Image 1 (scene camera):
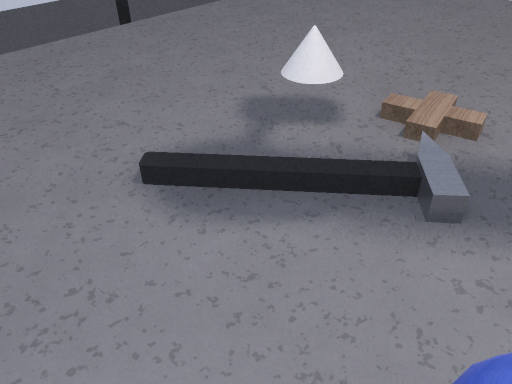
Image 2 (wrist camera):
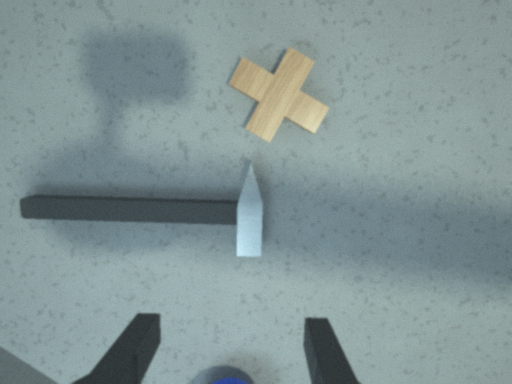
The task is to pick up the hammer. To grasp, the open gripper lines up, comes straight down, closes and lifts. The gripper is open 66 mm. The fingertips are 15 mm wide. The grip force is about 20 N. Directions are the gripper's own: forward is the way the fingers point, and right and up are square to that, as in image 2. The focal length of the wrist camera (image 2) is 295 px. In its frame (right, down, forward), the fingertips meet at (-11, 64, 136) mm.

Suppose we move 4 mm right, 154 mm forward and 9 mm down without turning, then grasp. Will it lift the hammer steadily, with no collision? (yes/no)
yes

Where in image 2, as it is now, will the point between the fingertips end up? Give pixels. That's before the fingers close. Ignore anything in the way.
(249, 239)
